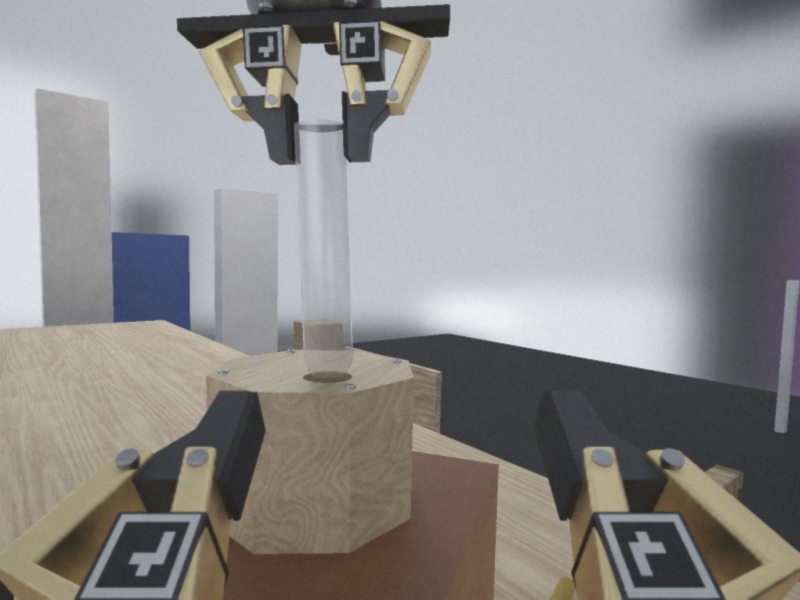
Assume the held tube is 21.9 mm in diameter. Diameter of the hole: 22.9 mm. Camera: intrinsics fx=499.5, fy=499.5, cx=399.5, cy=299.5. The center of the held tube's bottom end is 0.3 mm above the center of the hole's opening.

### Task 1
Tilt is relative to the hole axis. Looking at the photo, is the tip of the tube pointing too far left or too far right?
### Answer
It's pointing too far right.
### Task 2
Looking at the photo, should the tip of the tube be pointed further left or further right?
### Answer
It should be pointed further left.
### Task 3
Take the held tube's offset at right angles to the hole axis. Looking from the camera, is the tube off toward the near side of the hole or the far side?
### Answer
Near side
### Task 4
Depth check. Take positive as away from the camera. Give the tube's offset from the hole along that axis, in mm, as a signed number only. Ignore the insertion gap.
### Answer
-5.8
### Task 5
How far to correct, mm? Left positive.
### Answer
0.8 mm
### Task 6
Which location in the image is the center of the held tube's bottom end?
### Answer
(329, 379)
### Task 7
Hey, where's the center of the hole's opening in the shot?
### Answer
(327, 376)
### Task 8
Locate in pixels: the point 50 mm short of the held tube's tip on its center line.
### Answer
(325, 268)
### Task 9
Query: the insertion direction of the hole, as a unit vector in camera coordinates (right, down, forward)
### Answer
[-0.02, 1.00, 0.08]
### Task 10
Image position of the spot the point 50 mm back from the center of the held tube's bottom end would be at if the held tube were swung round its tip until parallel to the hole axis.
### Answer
(330, 268)
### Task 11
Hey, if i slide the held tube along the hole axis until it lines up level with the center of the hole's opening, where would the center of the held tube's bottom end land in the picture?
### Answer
(329, 379)
